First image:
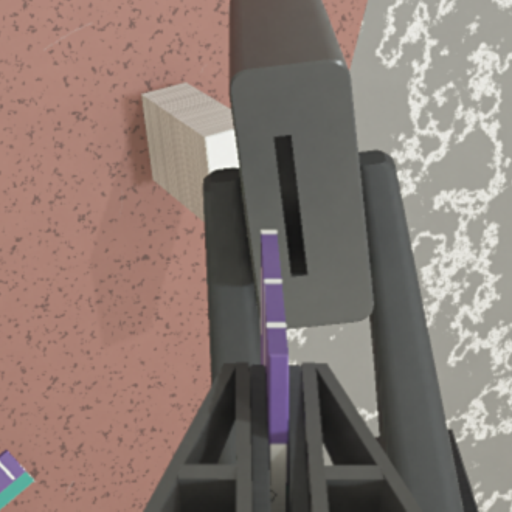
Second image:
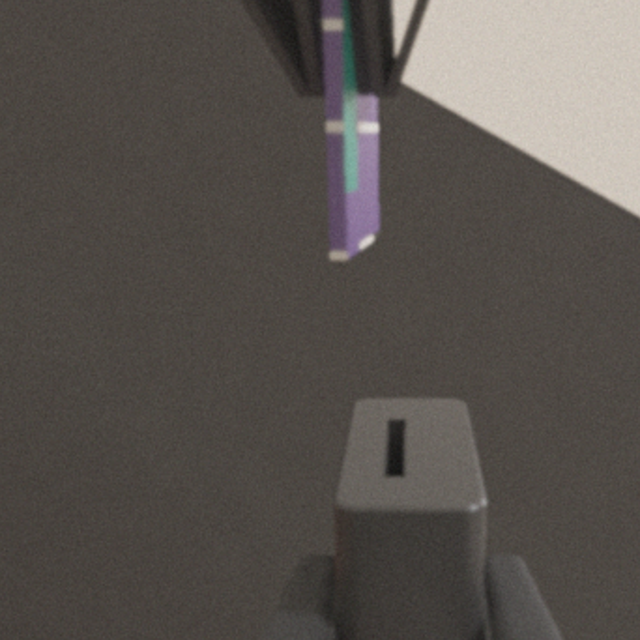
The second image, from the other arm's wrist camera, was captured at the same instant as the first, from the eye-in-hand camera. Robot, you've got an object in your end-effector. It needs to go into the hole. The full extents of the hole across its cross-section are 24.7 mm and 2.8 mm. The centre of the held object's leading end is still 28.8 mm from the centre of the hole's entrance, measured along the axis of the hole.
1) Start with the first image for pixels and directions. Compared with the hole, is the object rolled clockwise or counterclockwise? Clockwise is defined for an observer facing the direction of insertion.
Clockwise
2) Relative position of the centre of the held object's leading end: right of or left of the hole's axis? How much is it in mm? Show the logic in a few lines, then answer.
Leading end at [268, 310], hole at [291, 207]
Gap along the axis ≈ 28.8 mm
Pushed straight in, it lands at [262, 224]
Its miss has a component of 30.0 px left
Scale that way ≈ 6.17 px/mm
Offset = 30.0 / 6.17 = 4.9 mm
Final answer: 4.9 mm left
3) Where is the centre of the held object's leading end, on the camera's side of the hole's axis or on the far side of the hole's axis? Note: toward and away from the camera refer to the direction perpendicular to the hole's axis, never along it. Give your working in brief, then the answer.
The first image: leading end at [268, 310], hole at [291, 207]
The second image: leading end at [357, 247], hole at [395, 445]
Let g be the gap along the axis, d the offset away from the first image's camera, and s the offset to the right in the first image
s ≈ -4.9 mm
In the first image it looks 13.5 mm out along the axis: 0.39 g + 0.92 d + 0.03 s = 13.5
In the second image it looks 26.2 mm out along the axis: 0.94 g - 0.34 d - 0.01 s = 26.2
Solving: g = 28.8 mm, d = 2.6 mm
Final answer: Far side
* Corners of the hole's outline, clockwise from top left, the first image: [273, 136], [291, 134], [308, 275], [291, 277]
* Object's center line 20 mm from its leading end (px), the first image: [274, 391]
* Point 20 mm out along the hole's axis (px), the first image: [298, 261]
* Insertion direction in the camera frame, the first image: [0.03, -0.29, 0.96]
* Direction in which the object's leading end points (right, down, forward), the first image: [0.03, -0.29, 0.96]
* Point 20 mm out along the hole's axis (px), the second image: [394, 309]
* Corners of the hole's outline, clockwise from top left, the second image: [387, 418], [405, 418], [404, 477], [383, 477]
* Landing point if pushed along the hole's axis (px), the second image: [361, 451]
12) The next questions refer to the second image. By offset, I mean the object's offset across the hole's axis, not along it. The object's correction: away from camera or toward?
Away from the camera.
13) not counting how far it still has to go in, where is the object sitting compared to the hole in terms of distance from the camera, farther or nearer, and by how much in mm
nearer, 2.2 mm
